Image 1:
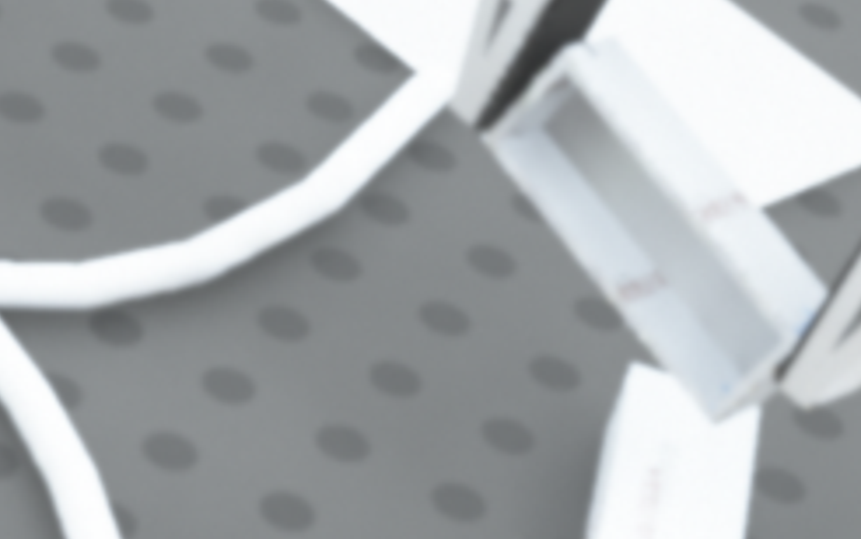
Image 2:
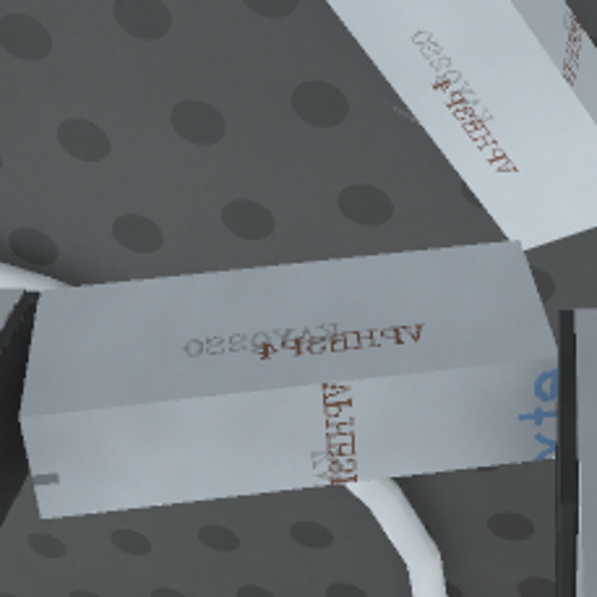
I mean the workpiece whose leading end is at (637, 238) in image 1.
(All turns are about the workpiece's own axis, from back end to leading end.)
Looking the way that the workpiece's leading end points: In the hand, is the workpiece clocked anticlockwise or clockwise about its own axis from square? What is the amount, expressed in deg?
Anticlockwise, 13 deg

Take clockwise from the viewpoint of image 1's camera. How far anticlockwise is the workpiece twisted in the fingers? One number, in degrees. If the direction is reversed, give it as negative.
-13

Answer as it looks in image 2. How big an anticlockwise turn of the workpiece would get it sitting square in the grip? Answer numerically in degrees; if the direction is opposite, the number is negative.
-13
